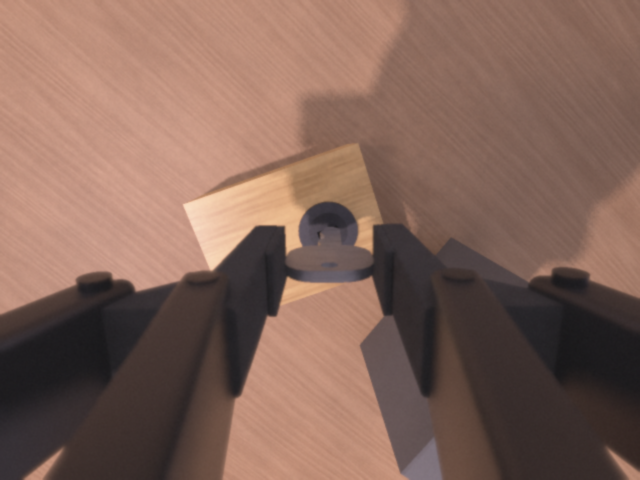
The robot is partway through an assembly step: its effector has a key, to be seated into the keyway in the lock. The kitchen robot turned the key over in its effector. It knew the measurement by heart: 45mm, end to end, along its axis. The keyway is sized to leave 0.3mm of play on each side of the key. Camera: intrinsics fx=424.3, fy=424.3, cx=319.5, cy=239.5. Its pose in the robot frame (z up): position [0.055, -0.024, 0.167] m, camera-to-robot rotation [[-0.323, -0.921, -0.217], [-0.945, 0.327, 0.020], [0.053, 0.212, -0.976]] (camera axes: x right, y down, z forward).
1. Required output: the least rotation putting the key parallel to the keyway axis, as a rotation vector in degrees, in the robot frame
[5, 1, 0]
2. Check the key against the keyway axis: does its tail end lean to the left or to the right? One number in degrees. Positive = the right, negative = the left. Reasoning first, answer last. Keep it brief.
Leading end at [329, 229]
30 mm back along its center line: [329, 257]
If it were straight, that would be at [337, 251]
The difference has a component of 8.3 px to the left
At about 3.9 px/mm, that's 8.3 / 3.9 = 2.1 mm
Its tail end leans asin(2.1 / 30) = 4° that way, so its leading end points to the right
=> -4
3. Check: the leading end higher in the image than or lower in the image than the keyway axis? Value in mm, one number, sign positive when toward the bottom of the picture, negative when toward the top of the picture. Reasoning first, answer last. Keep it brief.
Leading end at [329, 229], keyway at [328, 231]
Gap along the axis ≈ 1.8 mm
Pushed straight in, it lands at [328, 228]
Its miss has a component of 3.4 px toward the top of the picture
Scale that way ≈ 2.99 px/mm
Offset = 3.4 / 2.99 = 1.1 mm
=> -1.1
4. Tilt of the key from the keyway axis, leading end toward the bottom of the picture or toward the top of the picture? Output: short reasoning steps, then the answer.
Leading end at [329, 229]
30 mm back along its center line: [329, 257]
If it were straight, that would be at [337, 251]
The difference has a component of 5.5 px toward the bottom of the picture
At about 3.8 px/mm, that's 5.5 / 3.8 = 1.4 mm
Its tail end leans asin(1.4 / 30) = 3° that way, so its leading end points toward the top of the picture
=> up
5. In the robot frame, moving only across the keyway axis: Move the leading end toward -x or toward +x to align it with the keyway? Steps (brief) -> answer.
Move to the right ≈ -0.1 mm, along [-0.32, -0.95, 0.00]
Move toward the bottom of the picture ≈ 1.1 mm, along [-0.95, 0.32, 0.00]
x: -0.1 × -0.32 + 1.1 × -0.95 = -1.0 mm
=> -x
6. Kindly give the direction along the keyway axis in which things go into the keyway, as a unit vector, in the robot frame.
[0.00, 0.00, -1.00]
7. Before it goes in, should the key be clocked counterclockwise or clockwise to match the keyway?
counterclockwise
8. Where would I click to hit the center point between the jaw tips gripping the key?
[329, 251]
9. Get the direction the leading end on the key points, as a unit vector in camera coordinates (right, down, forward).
[0.02, -0.26, 0.97]
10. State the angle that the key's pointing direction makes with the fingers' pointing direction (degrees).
0
